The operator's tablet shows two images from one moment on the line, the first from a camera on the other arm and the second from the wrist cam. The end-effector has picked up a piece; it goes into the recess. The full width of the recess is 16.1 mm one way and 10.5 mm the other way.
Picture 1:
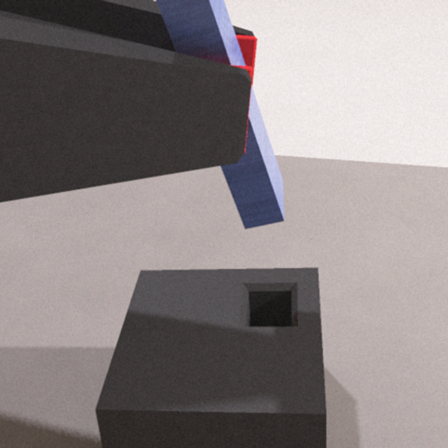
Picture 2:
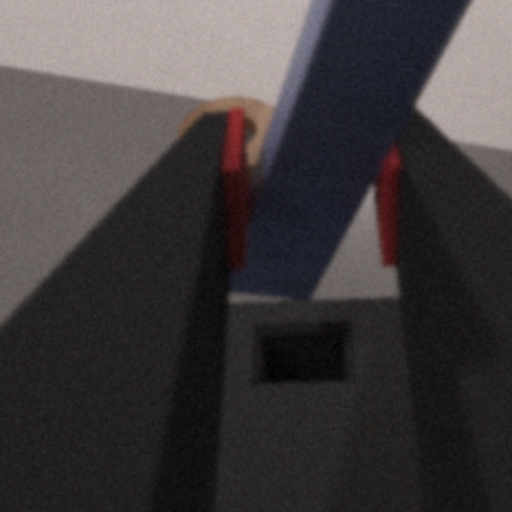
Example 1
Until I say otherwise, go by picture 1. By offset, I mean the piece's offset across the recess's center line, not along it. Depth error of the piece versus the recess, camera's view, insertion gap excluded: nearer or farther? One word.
farther
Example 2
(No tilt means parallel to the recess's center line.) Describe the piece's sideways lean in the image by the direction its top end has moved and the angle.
Left, 13°
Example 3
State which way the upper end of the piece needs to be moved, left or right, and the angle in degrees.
Right, 13 degrees
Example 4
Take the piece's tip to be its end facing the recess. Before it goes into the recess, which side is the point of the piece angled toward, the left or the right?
It's angled toward the right.
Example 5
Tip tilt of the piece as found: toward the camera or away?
As found, the tip is tilted 14° away from the camera.
